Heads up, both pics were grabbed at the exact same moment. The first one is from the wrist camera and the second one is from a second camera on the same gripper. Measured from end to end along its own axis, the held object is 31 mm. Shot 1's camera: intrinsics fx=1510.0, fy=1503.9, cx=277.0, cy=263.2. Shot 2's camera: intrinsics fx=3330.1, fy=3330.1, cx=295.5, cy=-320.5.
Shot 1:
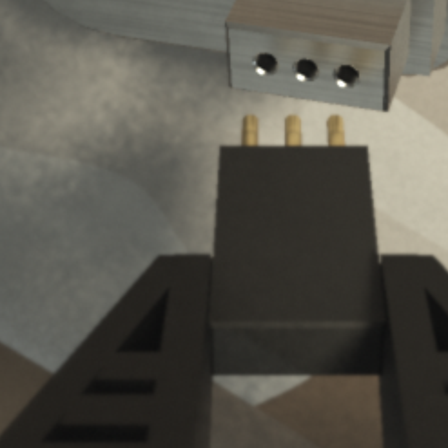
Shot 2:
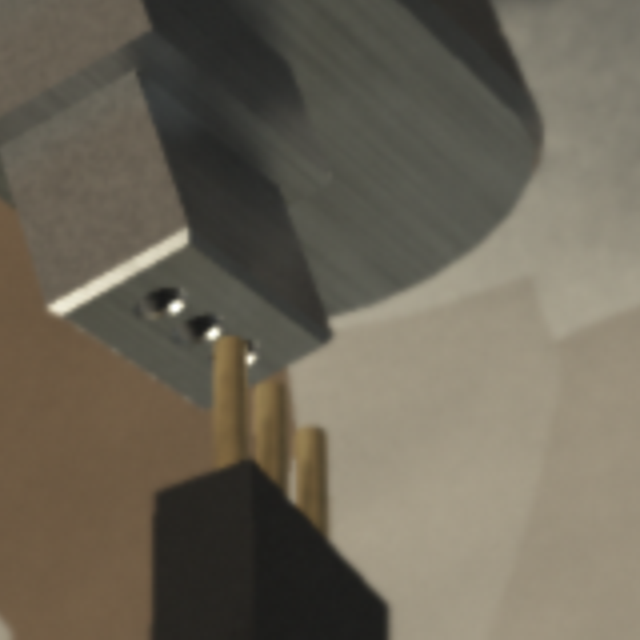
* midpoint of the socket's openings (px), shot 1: (306, 69)
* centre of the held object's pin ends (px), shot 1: (292, 121)
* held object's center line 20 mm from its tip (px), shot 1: (295, 257)
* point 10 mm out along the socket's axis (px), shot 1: (273, 145)
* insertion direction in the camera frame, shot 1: [0.27, -0.69, 0.68]
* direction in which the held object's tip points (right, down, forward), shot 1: [0.00, -0.57, 0.82]
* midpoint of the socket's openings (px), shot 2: (198, 330)
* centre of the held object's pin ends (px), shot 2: (271, 391)
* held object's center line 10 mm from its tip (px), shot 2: (274, 594)
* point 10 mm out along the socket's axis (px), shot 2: (267, 534)
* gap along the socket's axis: 4 mm
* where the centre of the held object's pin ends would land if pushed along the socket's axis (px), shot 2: (241, 306)
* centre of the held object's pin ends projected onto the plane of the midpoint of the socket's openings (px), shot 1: (305, 90)
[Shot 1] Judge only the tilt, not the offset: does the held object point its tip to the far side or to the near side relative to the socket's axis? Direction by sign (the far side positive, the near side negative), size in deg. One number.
15
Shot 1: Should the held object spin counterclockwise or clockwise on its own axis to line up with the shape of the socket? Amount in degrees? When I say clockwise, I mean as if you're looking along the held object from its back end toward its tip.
0°
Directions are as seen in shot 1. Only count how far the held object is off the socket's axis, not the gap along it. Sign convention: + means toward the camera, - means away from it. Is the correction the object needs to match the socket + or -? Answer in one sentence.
The correction is +.
